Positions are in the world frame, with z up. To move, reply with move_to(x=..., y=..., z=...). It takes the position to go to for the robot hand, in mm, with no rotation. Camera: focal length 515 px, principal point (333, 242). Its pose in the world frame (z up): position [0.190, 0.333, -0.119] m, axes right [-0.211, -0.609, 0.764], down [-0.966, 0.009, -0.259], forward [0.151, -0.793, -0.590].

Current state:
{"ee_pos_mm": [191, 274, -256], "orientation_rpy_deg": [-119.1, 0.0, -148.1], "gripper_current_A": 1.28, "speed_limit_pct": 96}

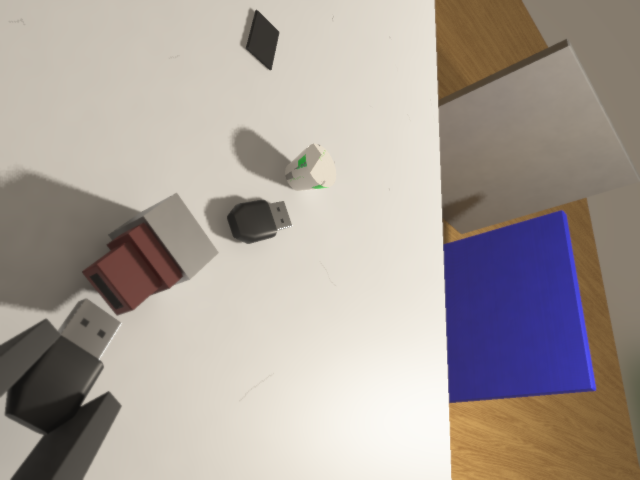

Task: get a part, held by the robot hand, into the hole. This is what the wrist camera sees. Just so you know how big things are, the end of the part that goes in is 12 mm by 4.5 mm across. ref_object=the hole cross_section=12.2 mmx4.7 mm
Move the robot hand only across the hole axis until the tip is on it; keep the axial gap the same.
move_to(x=193, y=275, z=-261)
